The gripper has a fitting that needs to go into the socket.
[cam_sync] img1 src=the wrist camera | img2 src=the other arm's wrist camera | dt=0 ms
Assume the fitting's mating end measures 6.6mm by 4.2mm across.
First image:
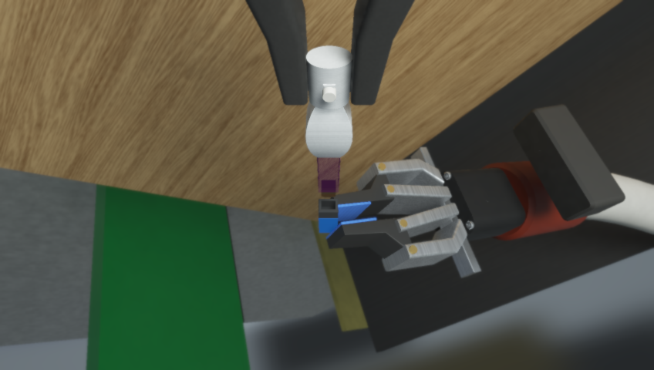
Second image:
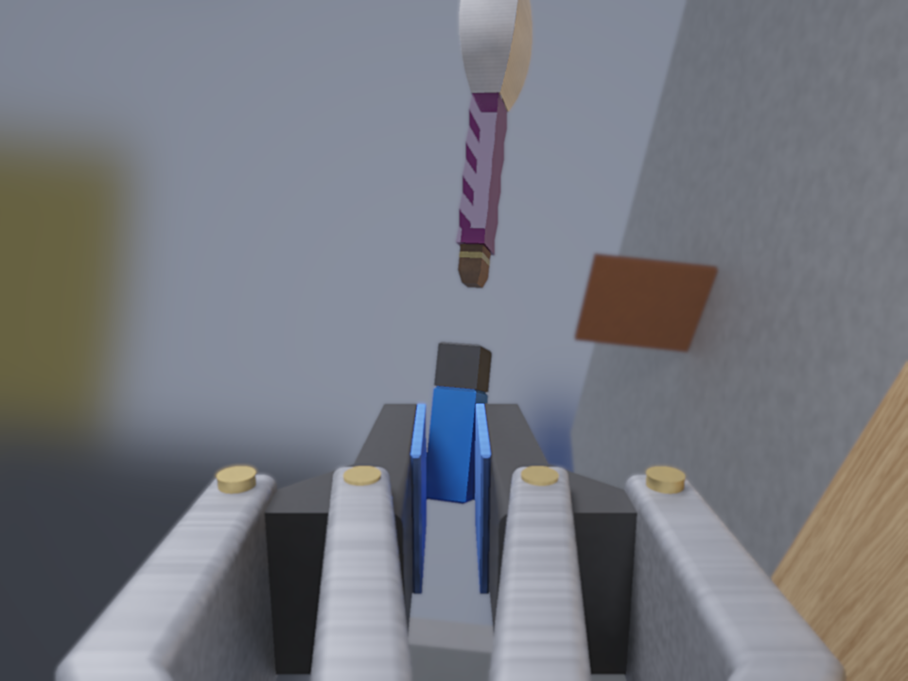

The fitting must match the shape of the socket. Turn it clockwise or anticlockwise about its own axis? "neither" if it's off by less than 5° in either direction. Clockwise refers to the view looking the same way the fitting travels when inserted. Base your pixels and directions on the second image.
neither
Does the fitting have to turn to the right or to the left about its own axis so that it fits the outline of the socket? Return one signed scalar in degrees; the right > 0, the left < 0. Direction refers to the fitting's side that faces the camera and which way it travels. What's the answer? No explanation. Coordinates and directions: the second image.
0
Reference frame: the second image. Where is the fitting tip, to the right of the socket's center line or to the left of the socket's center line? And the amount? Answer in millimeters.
0.0 mm
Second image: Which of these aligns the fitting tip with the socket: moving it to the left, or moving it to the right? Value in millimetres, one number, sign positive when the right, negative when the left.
0.0
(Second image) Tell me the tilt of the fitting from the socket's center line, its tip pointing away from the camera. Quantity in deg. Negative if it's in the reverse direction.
0
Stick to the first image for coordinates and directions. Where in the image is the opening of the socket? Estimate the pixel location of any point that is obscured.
[328, 205]
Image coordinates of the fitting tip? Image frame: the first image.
[328, 194]
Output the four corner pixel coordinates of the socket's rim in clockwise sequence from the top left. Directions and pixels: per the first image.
[321, 200], [335, 200], [335, 209], [321, 209]
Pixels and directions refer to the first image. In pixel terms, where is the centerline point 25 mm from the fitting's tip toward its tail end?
[328, 165]
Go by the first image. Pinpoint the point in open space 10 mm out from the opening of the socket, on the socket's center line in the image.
[328, 195]
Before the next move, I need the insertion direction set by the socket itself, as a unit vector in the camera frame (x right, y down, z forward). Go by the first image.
[0.00, 0.51, 0.86]
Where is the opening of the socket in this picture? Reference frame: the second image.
[466, 345]
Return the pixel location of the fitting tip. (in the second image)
[472, 285]
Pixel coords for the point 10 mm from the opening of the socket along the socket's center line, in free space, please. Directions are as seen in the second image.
[471, 290]
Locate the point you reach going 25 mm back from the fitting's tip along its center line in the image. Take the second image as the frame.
[485, 150]
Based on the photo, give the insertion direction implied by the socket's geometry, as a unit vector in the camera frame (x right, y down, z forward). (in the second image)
[-0.10, 0.99, -0.10]
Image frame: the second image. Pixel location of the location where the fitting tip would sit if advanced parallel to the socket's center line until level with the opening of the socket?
[466, 345]
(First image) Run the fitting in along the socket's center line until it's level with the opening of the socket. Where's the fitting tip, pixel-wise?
[328, 205]
